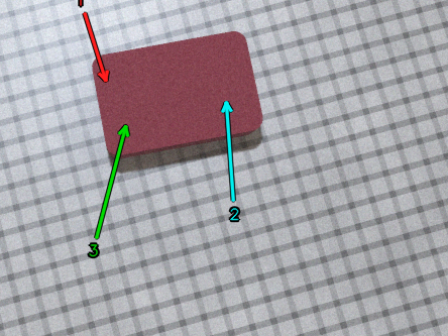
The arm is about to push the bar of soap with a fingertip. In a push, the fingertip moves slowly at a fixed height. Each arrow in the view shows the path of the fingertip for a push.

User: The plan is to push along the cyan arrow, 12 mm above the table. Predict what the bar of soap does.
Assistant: It slides, and turns counterclockwise by about 25° (seen from above).
